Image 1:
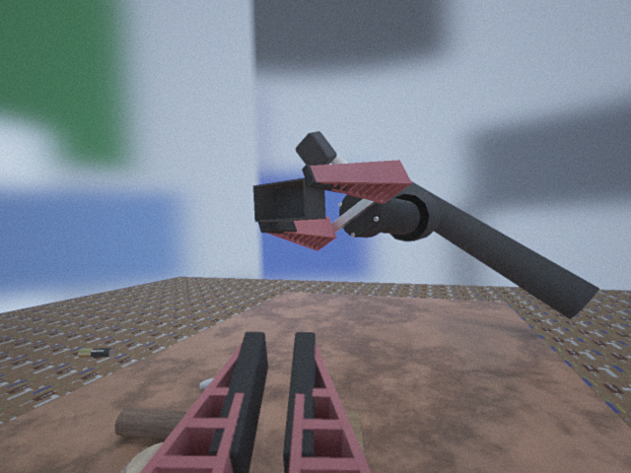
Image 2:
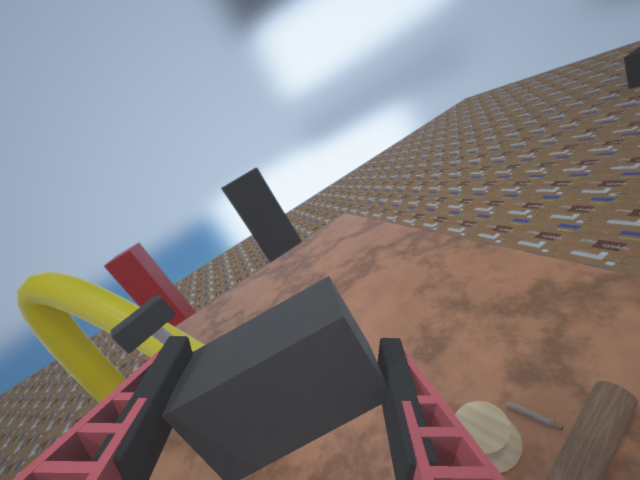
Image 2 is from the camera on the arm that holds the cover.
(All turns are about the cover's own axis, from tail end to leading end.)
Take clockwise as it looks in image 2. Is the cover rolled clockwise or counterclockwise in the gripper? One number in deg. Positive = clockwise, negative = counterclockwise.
-29
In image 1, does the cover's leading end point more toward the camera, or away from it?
toward
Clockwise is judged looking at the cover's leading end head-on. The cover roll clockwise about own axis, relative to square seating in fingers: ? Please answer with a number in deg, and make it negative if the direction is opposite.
29
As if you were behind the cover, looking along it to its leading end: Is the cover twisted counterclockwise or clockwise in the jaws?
counterclockwise
